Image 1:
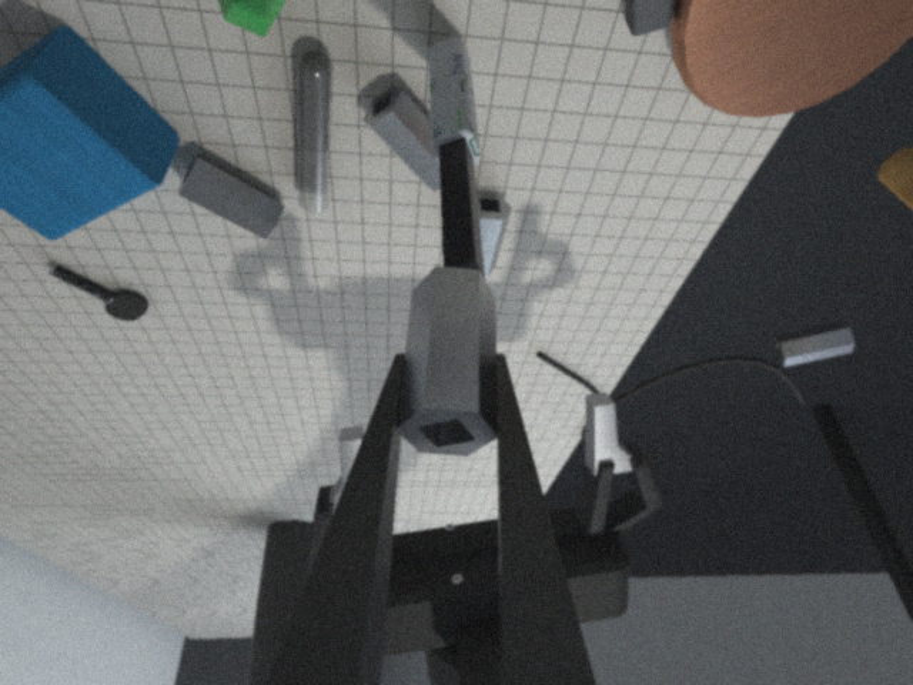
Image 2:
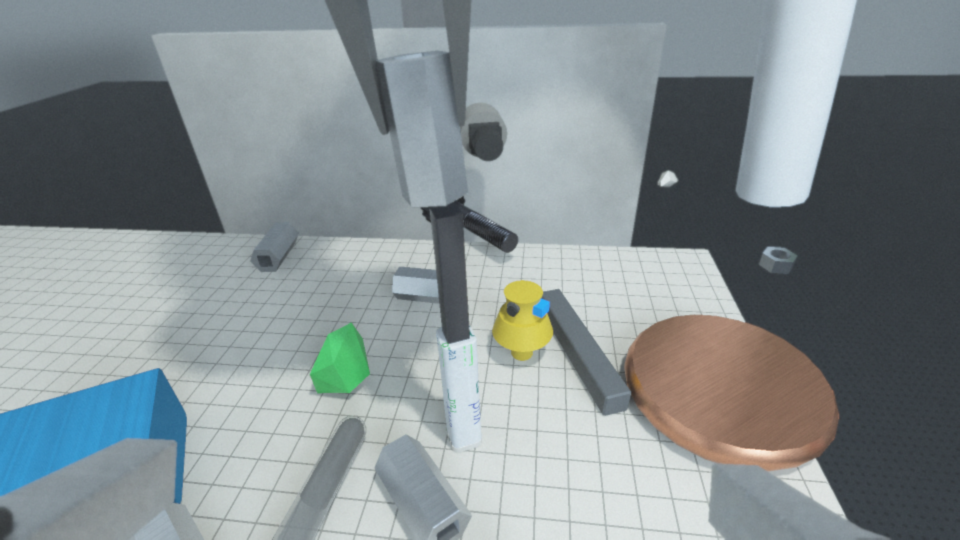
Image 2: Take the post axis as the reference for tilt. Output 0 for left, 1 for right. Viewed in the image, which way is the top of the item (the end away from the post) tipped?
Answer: 0
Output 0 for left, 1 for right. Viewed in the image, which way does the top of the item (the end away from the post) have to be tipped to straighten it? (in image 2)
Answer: 1
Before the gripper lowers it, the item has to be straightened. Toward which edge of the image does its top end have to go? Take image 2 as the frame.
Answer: Right
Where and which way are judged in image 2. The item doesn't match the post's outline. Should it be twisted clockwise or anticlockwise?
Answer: clockwise
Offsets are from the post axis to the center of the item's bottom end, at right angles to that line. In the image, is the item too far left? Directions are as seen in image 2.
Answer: Yes
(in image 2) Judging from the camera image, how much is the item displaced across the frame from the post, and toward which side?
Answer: 3.2 mm toward the left
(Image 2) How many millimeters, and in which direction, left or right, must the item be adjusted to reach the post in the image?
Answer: 3.2 mm, right
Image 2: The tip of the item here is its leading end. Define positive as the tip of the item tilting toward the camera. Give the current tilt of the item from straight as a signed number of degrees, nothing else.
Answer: 4
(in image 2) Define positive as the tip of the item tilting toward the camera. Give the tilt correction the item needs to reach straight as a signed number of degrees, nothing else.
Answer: -4
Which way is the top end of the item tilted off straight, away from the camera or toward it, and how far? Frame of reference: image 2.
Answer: Away from the camera, 4 degrees
